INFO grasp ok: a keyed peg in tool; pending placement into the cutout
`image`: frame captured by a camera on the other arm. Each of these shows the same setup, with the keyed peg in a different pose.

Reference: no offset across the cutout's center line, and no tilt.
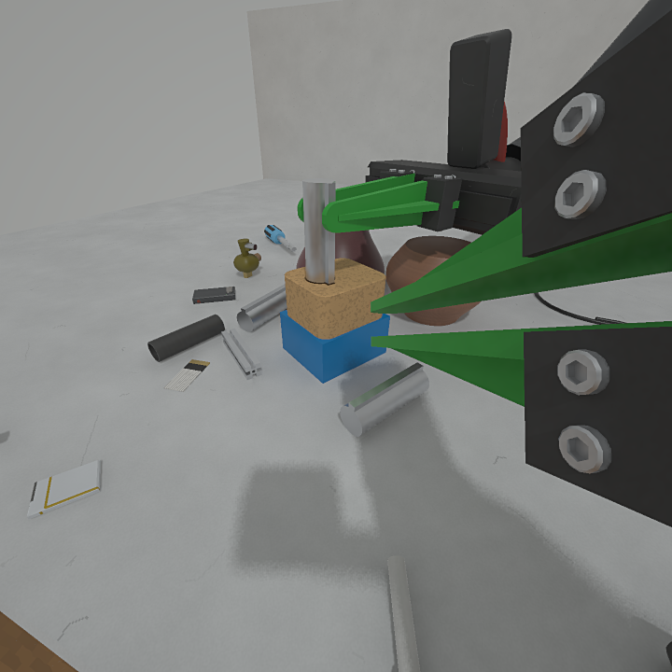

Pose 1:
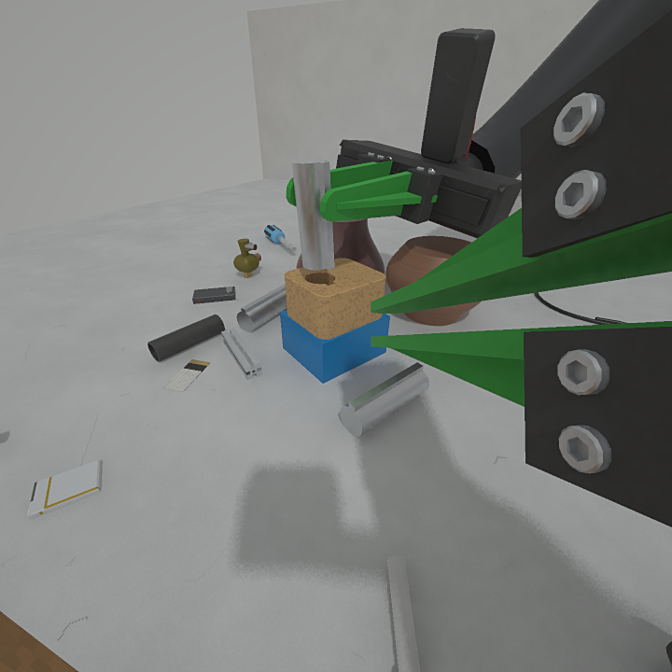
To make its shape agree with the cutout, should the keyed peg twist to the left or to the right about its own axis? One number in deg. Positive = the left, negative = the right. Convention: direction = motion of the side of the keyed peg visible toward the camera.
11
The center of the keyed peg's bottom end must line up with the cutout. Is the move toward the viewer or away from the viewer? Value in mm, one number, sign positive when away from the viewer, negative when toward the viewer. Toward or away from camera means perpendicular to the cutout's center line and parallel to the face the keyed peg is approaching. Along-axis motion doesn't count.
3.5
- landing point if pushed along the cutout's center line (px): [317, 279]
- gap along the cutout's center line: 9.9 mm

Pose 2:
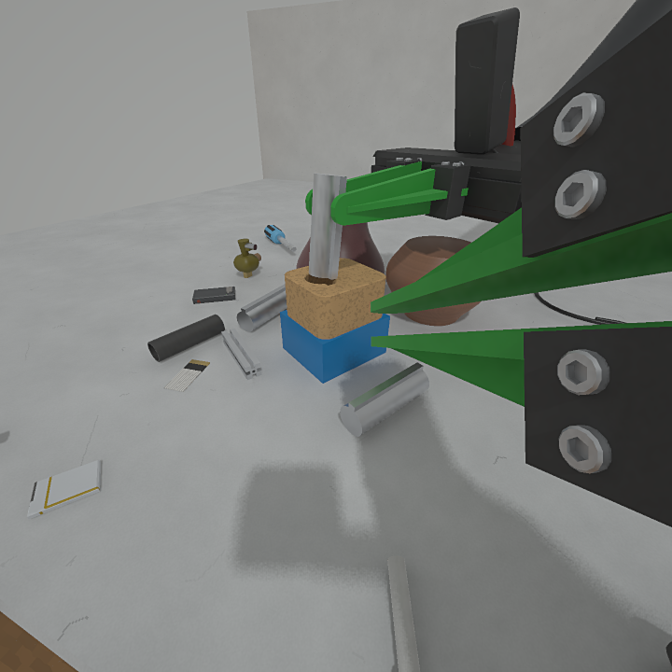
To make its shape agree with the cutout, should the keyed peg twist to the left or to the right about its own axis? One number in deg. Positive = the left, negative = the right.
0
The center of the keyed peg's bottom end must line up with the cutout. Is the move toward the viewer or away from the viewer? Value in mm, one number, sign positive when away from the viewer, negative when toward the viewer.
1.1
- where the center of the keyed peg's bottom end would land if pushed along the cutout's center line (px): [322, 278]
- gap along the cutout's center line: 3.1 mm

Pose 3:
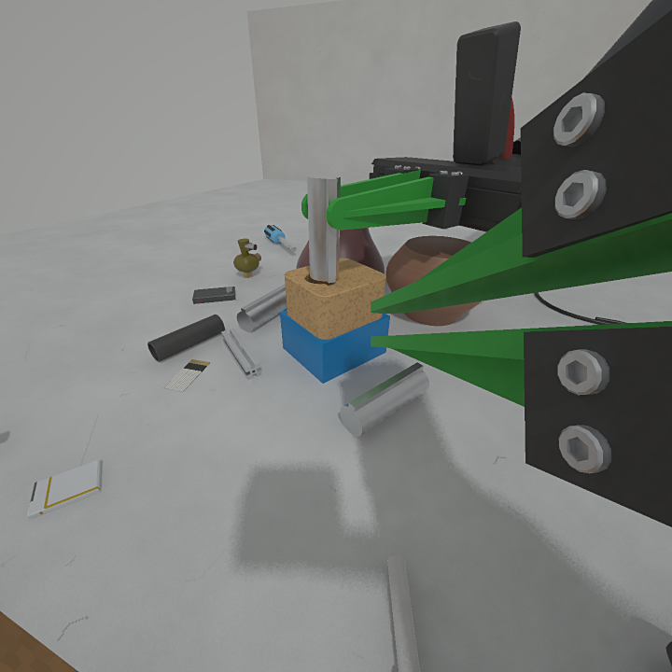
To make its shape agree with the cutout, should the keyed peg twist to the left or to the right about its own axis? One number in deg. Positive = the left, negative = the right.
-14
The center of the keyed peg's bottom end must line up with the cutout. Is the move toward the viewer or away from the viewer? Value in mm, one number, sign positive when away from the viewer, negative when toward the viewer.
3.4
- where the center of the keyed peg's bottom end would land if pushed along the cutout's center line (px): [324, 279]
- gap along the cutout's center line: 2.7 mm

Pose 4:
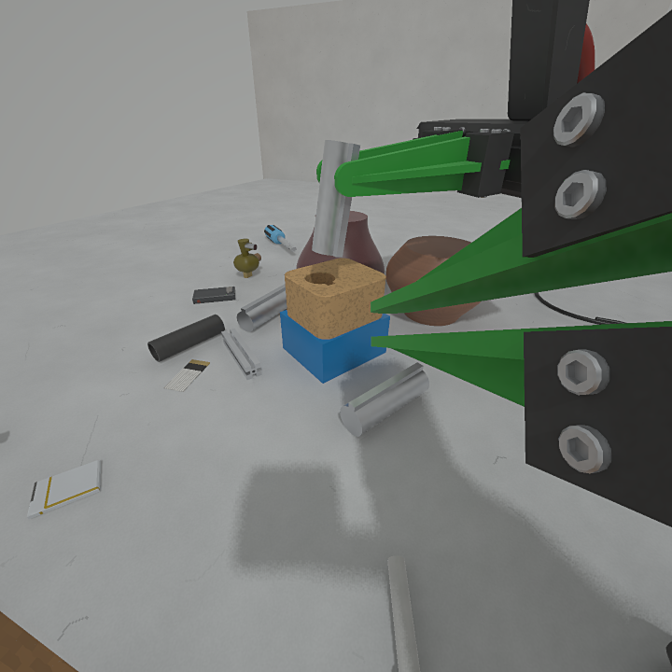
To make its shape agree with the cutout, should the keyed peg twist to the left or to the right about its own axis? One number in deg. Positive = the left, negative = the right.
0
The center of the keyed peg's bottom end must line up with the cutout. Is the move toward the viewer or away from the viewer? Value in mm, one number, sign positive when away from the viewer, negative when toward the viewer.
5.4
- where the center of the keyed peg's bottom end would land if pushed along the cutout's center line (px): [326, 281]
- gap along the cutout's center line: 18.2 mm
